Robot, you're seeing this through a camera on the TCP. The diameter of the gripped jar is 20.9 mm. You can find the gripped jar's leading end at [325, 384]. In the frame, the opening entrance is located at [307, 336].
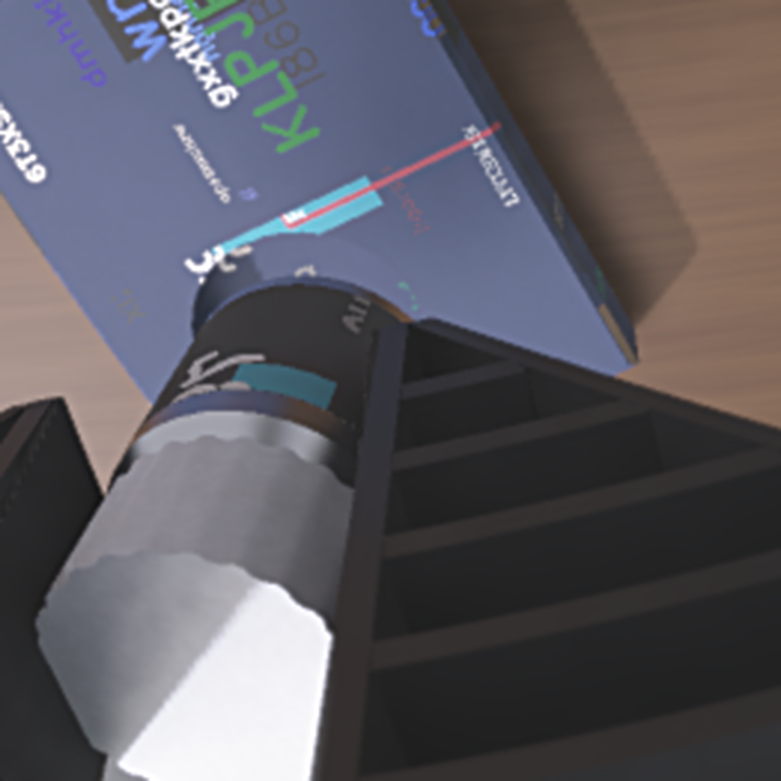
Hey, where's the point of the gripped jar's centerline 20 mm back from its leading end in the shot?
[262, 532]
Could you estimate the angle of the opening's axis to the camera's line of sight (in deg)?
33
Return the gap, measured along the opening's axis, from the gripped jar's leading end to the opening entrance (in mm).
20
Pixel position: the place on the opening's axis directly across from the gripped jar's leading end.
[274, 464]
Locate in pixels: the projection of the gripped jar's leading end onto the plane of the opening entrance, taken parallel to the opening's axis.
[352, 260]
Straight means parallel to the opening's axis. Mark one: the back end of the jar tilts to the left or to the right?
left
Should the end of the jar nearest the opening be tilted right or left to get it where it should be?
left
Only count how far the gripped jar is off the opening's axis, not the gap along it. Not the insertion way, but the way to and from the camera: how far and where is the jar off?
9 mm too close to the camera
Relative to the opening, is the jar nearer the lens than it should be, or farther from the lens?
Nearer
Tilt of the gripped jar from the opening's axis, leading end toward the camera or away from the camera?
away
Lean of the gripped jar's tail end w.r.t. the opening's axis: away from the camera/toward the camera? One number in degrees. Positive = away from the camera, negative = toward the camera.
-2
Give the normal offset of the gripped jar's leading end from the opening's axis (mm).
9
